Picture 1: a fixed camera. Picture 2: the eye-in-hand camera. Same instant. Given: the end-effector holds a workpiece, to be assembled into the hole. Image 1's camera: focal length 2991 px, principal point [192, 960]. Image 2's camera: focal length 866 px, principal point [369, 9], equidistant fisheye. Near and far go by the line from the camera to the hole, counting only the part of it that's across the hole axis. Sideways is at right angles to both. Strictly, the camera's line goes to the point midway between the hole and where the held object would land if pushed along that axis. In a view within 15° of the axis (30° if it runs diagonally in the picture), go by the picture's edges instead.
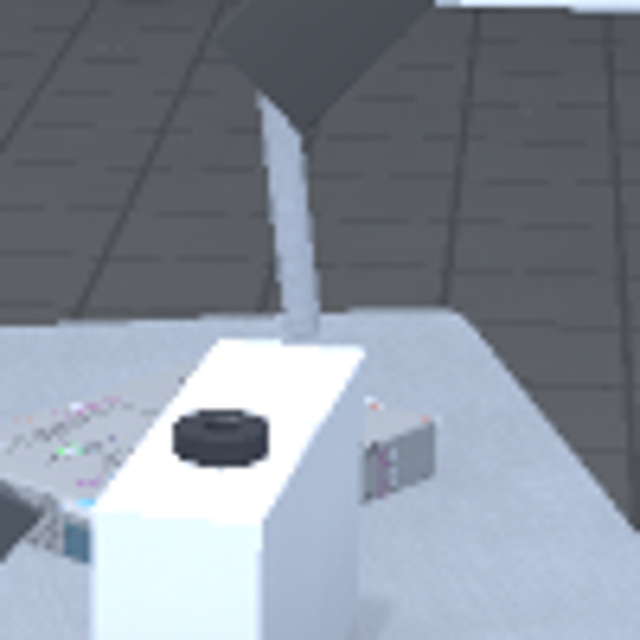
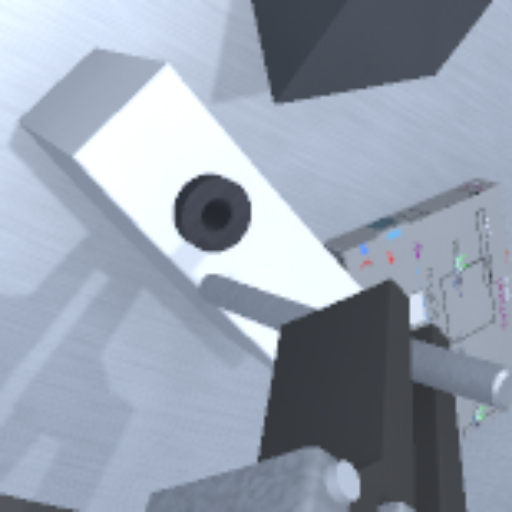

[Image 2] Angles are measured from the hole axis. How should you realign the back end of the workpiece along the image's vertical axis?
Tilt it down

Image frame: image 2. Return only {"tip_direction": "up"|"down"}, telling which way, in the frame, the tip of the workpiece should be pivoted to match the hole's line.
{"tip_direction": "up"}

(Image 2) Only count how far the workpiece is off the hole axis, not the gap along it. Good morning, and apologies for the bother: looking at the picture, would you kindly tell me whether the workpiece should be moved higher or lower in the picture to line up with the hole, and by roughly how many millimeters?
Higher, by 13.9 mm

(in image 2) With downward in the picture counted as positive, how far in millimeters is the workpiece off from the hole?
+13.9 mm

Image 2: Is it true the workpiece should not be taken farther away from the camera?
No

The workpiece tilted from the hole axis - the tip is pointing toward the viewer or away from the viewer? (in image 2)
toward

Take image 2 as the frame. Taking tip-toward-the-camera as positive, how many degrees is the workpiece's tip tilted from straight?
4 degrees
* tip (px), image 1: [303, 334]
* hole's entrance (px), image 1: [222, 424]
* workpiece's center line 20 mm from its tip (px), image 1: [291, 217]
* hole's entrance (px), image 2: [217, 215]
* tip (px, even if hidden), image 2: [209, 287]
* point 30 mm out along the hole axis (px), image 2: [285, 250]
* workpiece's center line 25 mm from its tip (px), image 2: [286, 316]
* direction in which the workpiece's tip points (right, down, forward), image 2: [-0.68, 0.04, 0.73]
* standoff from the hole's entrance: 17.1 mm
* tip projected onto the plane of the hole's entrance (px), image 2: [176, 264]
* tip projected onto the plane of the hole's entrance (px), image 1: [301, 429]
